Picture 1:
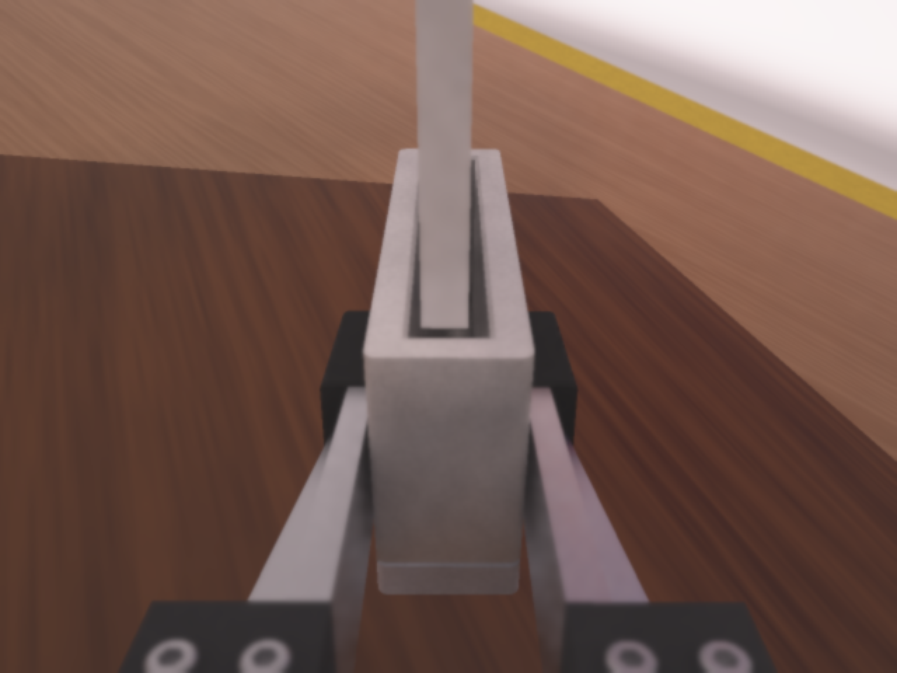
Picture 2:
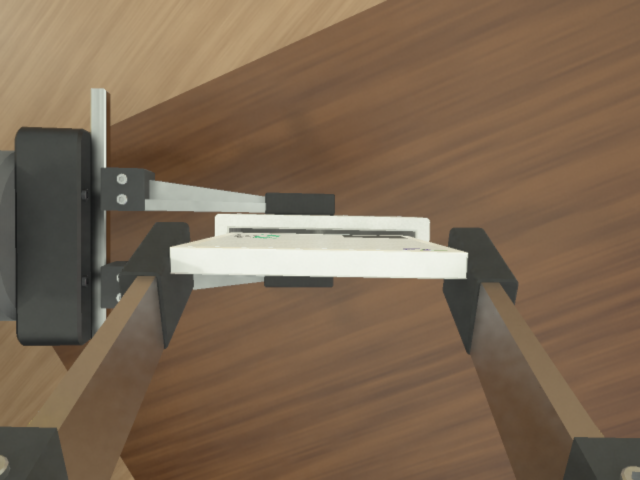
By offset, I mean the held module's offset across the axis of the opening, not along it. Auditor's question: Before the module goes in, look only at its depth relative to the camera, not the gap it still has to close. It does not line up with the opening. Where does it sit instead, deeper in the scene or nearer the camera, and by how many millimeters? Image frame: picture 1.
Nearer the camera, 1 mm

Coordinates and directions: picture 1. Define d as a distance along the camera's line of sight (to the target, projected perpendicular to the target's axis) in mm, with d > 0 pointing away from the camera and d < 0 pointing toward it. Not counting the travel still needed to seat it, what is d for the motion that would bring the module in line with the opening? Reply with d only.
1

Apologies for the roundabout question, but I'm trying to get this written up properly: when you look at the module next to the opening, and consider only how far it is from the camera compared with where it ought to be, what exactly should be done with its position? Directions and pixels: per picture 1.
Move it farther from the camera
